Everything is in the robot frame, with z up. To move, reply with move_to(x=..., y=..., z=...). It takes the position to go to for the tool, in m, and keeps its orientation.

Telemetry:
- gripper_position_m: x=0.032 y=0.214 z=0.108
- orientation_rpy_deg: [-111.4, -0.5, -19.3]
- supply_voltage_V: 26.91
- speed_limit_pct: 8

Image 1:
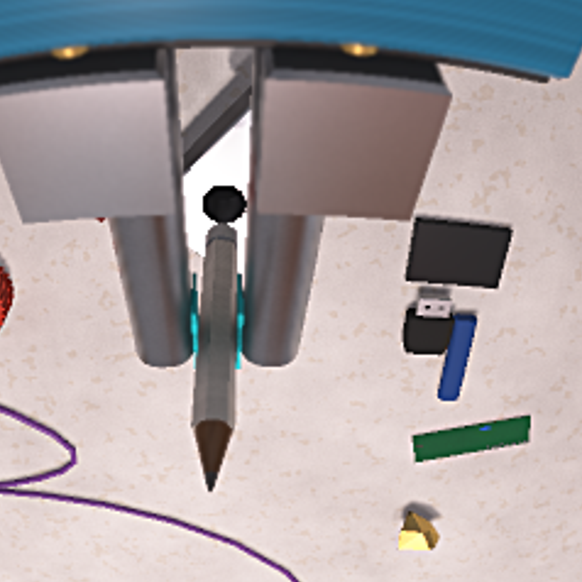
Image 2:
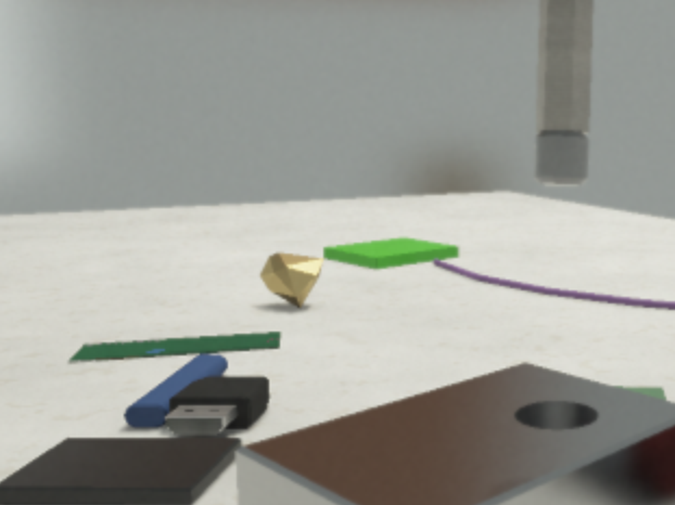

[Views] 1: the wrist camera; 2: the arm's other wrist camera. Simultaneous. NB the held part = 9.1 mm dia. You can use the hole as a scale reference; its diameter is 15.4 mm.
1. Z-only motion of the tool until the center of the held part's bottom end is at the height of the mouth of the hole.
move_to(x=0.032, y=0.214, z=0.065)
